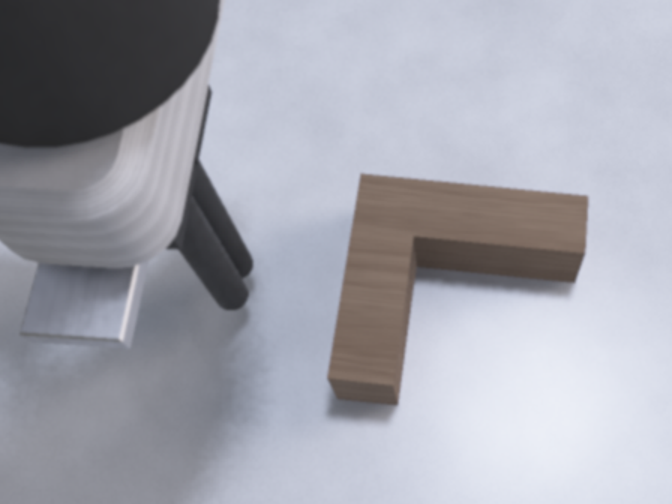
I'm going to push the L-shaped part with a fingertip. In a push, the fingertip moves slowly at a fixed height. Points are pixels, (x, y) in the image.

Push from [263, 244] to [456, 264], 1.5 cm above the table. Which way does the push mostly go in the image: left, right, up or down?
right

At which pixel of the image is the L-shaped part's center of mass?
[434, 263]

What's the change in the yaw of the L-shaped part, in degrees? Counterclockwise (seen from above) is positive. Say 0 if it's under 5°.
0
